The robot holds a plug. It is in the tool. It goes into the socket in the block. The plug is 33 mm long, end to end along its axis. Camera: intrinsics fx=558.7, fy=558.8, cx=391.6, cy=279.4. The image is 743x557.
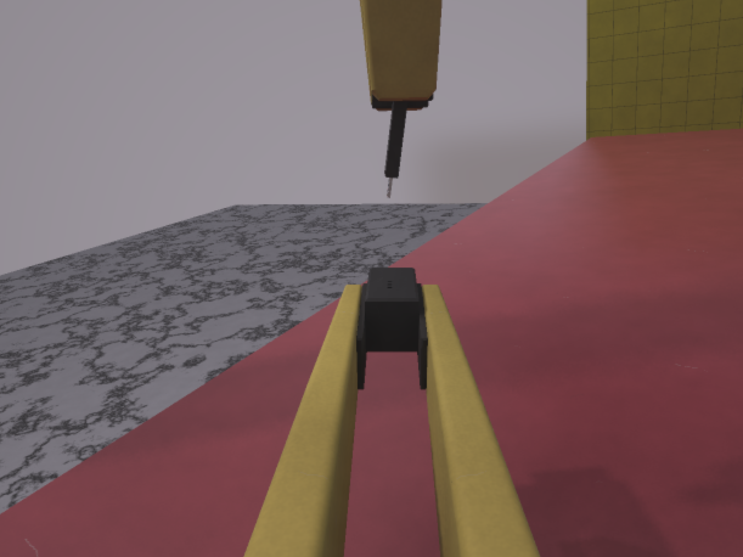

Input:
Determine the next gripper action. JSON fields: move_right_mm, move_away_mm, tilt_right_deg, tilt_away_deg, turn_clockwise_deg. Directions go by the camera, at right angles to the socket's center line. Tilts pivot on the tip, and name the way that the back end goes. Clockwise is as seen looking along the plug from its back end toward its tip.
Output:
{"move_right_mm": 0.3, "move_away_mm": 1.2, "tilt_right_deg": -7, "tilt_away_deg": -2, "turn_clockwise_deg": 2}
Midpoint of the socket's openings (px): (389, 284)
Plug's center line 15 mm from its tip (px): (395, 140)
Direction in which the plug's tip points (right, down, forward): [-0.12, 0.95, 0.28]
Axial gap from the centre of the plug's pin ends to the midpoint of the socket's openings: 26.1 mm
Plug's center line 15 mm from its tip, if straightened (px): (388, 140)
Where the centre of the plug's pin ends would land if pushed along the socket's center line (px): (388, 285)
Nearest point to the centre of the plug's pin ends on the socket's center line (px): (389, 195)
